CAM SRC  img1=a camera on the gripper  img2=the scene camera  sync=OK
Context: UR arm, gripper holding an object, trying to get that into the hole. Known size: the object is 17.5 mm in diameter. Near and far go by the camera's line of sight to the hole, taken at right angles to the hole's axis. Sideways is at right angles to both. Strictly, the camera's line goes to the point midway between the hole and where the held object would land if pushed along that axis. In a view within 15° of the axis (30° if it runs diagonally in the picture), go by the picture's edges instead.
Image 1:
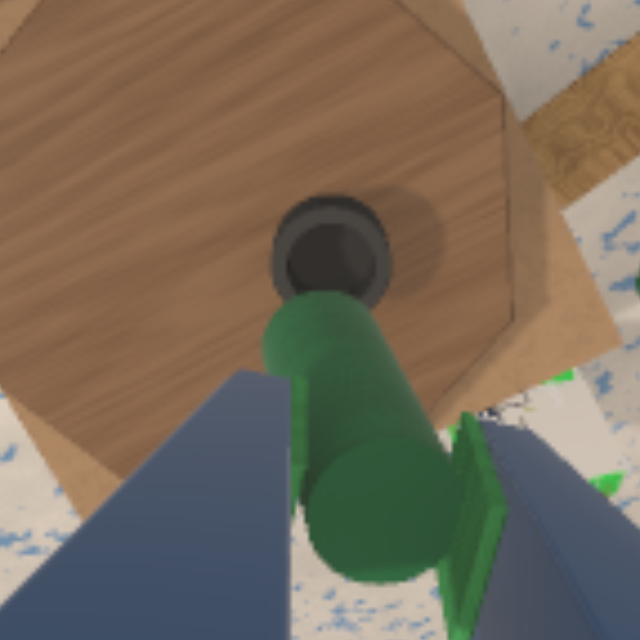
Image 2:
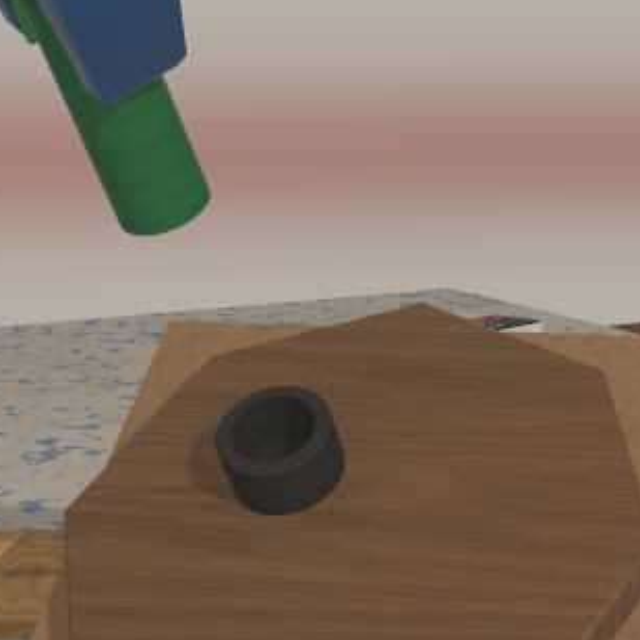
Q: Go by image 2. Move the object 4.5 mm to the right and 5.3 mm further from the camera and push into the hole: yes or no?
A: No. Tilt the object's tail end 2° to the right and 8° nearer to the camera, pivoting on its tip. Then make that move, and push it straight in.
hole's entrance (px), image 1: [331, 266]
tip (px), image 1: [321, 346]
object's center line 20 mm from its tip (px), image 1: [343, 402]
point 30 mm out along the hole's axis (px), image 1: [332, 309]
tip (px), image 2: [164, 206]
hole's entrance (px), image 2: [273, 428]
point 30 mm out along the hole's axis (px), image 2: [236, 330]
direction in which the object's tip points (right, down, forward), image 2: [0.21, 0.78, 0.59]
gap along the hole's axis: 70.0 mm
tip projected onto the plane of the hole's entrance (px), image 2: [258, 453]
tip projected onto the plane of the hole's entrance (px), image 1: [320, 235]
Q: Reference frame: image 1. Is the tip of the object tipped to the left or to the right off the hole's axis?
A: left
